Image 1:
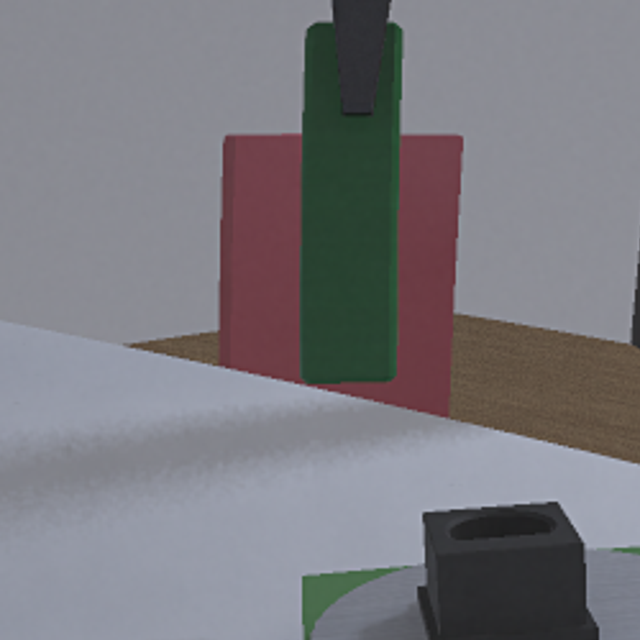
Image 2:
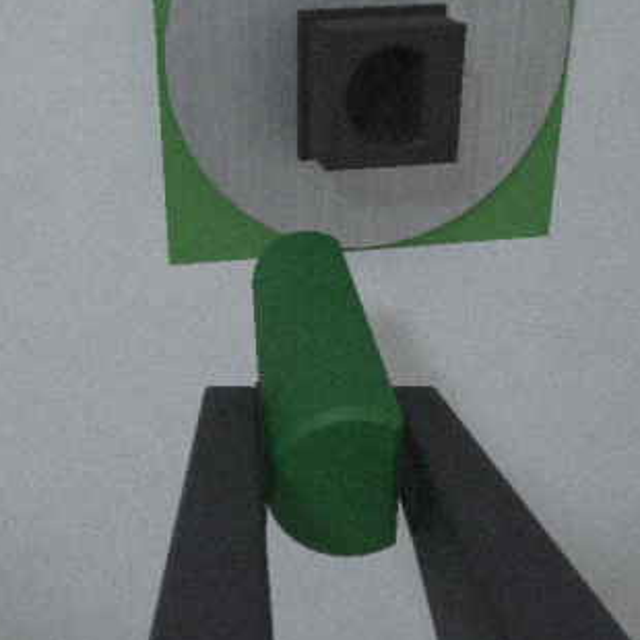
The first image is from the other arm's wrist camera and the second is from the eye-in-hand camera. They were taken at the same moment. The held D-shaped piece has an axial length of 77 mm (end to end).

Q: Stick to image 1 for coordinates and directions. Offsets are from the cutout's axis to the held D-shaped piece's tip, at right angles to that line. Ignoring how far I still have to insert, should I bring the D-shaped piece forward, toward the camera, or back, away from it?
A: I should bring it forward.
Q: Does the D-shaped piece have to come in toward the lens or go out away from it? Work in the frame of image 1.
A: in
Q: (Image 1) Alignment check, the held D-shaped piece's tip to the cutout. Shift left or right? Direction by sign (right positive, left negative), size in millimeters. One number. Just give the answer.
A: 30.3
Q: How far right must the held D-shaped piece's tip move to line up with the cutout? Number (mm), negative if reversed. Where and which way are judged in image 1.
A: 30.3
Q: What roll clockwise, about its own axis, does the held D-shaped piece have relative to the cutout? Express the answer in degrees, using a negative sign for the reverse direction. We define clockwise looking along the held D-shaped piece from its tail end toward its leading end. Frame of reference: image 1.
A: 2
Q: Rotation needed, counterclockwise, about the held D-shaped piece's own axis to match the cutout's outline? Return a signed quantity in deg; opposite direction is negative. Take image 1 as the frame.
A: 2
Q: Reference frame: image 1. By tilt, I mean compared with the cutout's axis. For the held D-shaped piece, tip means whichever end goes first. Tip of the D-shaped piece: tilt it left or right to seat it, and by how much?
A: Right by 2°
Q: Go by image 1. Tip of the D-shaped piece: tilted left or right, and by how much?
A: Left by 2°
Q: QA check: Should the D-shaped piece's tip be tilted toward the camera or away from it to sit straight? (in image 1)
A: The tip should be tilted 9° away from the camera.
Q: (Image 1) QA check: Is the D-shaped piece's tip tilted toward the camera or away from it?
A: The tip is tilted 9° toward the camera.
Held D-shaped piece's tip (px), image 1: (348,382)
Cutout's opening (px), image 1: (500,526)
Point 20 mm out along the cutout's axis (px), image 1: (497,431)
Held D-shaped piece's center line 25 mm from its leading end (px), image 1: (348,265)
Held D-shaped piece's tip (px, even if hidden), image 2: (305,280)
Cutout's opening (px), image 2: (395,99)
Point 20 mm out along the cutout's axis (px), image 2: (427,119)
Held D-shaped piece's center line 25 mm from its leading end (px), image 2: (316,328)
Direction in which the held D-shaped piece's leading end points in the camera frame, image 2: [0.00, -0.35, 0.94]
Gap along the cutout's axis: 27.1 mm
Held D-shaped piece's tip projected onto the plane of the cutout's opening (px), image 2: (278,235)
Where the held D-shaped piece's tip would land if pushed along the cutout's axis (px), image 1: (356,503)
